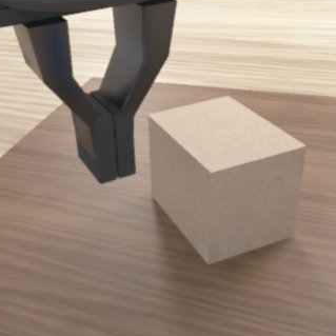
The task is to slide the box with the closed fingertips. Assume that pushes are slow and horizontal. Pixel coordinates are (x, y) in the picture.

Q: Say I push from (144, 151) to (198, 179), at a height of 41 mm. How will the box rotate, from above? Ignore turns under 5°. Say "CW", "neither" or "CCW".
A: CCW
